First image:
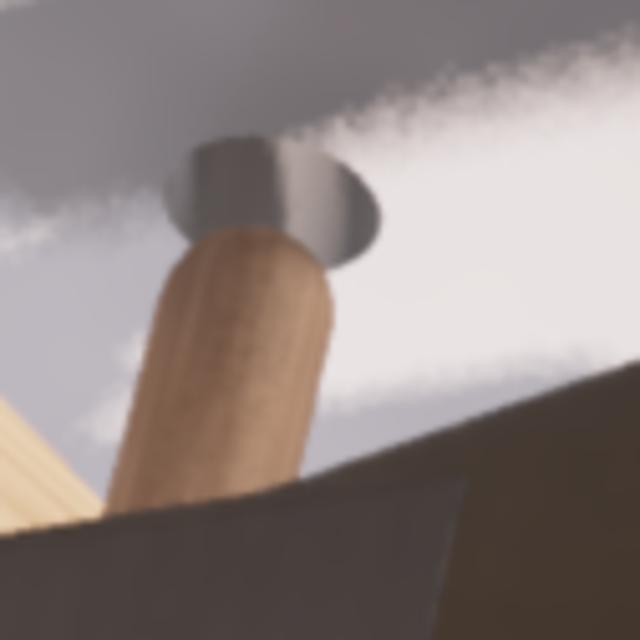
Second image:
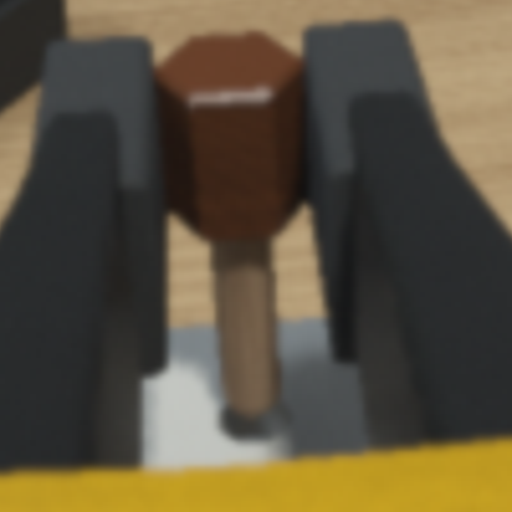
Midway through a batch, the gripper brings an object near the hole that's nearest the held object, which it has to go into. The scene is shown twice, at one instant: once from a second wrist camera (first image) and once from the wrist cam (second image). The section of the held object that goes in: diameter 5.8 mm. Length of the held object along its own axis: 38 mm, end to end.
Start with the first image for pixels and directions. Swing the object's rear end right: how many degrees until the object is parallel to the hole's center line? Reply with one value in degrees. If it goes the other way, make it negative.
0
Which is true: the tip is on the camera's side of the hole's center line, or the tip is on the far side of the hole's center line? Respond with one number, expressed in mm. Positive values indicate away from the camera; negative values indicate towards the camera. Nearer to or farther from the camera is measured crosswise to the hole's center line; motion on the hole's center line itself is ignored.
0.0
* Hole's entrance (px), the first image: (271, 208)
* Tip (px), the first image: (262, 244)
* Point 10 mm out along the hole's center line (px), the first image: (205, 468)
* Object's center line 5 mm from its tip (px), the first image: (230, 374)
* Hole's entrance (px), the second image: (254, 418)
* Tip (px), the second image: (253, 408)
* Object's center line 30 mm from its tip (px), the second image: (234, 147)
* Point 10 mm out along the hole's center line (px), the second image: (248, 340)
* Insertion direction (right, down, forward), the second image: [0.05, 0.91, 0.40]
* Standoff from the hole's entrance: 1.4 mm
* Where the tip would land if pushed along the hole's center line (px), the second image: (254, 419)
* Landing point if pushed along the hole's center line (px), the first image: (271, 208)
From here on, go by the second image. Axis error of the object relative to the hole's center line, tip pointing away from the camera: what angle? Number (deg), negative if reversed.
0
